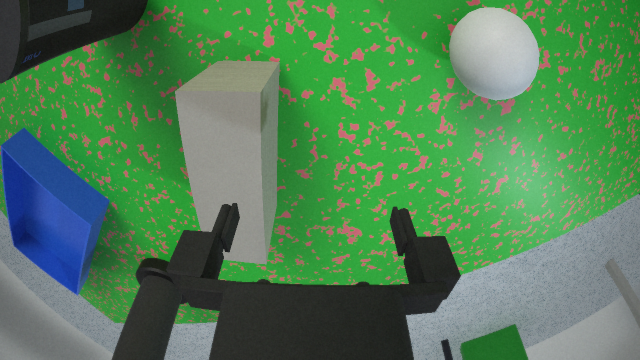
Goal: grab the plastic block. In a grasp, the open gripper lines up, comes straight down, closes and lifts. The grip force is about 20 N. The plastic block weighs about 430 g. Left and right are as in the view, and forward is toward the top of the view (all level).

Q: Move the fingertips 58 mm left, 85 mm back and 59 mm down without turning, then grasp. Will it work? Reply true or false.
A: false

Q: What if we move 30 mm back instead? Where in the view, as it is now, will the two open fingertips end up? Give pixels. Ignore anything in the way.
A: [247, 247] and [382, 250]

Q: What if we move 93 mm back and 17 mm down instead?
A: [265, 284] and [367, 285]
